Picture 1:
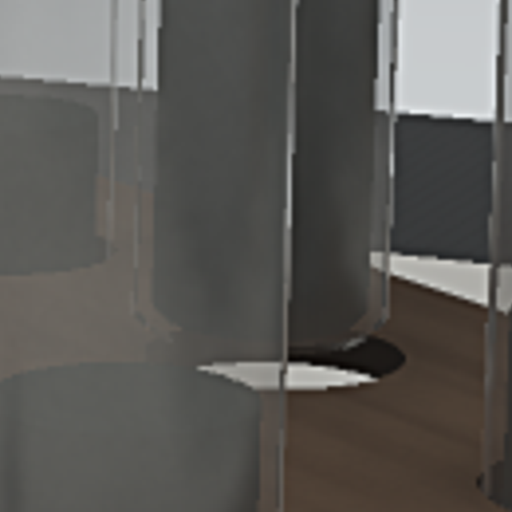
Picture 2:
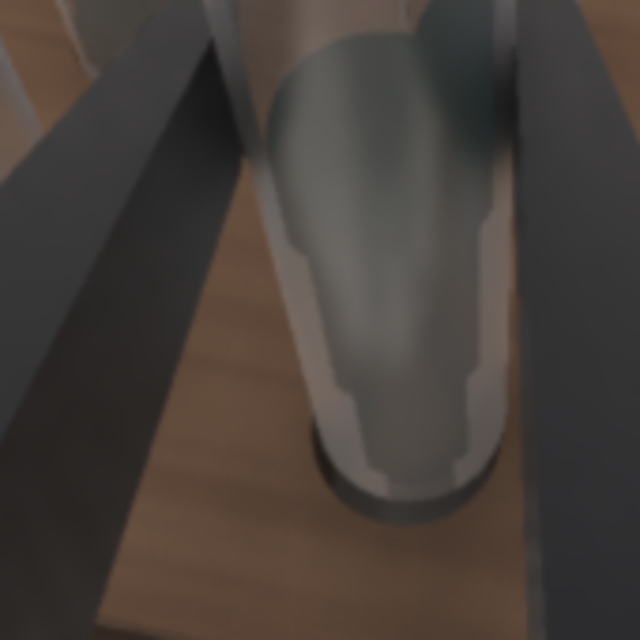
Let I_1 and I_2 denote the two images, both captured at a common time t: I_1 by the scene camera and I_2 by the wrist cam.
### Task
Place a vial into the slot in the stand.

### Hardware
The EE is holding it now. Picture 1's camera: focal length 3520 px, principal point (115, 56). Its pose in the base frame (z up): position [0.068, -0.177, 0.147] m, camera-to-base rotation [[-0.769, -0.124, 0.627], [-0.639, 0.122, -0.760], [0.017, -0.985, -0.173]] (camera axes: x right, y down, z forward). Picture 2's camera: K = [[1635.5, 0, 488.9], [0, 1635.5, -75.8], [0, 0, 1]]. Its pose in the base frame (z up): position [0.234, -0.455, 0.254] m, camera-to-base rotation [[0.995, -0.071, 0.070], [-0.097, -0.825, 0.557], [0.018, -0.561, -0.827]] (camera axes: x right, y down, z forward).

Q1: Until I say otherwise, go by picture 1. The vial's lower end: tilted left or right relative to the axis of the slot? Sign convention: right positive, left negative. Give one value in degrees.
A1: 0
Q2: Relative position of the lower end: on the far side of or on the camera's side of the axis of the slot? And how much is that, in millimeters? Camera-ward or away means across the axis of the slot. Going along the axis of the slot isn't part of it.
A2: 1 mm to the camera's side
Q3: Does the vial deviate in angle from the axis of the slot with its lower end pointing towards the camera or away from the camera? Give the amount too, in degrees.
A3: 1° away
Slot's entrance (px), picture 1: (274, 353)
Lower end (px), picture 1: (259, 324)
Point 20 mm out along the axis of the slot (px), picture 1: (281, 111)
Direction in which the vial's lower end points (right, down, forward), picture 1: [-0.02, 0.98, 0.19]
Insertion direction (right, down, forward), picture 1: [-0.02, 0.98, 0.17]
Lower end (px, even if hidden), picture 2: (412, 408)
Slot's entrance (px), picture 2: (407, 427)
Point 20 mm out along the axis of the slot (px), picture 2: (402, 366)
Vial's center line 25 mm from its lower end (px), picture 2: (402, 323)
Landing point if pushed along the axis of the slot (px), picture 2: (412, 415)
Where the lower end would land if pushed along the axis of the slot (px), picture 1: (258, 355)
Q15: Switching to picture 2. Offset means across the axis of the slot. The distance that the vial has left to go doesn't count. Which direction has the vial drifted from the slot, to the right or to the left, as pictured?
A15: It has drifted to the right.
